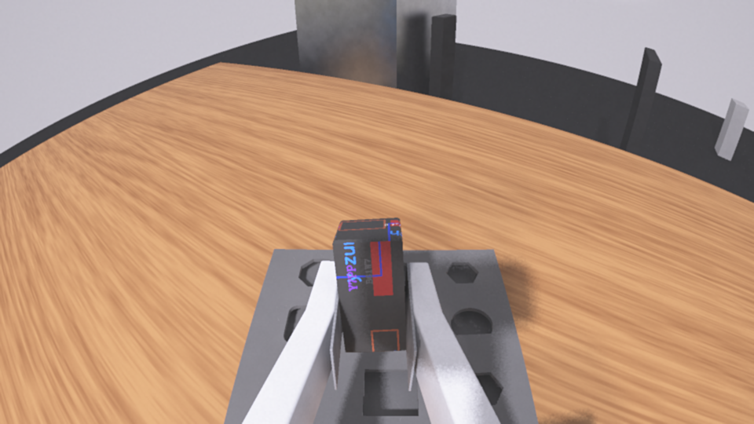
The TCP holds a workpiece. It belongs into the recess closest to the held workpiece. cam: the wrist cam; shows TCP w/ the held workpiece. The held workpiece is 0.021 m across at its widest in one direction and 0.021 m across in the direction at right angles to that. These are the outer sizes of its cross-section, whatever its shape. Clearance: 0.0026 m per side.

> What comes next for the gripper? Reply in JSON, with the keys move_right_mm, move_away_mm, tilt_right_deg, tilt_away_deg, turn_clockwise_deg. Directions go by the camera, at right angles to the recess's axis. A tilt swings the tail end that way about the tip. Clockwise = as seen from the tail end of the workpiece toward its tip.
{"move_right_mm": 5.8, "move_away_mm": 3.6, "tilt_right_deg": 3, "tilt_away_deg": -20, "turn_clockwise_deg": 1}
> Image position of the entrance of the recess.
(390, 392)
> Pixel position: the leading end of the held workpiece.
(376, 336)
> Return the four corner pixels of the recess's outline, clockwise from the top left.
(364, 369), (416, 369), (418, 416), (362, 415)
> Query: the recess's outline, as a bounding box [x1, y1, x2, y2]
[362, 369, 418, 416]
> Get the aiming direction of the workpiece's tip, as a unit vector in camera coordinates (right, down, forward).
[0.06, 0.96, 0.28]
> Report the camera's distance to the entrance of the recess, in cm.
19.1 cm
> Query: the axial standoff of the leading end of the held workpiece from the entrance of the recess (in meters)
0.0547 m
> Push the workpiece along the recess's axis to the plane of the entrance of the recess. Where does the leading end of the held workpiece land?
(378, 398)
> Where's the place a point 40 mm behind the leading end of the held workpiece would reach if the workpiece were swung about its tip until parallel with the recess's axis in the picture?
(374, 257)
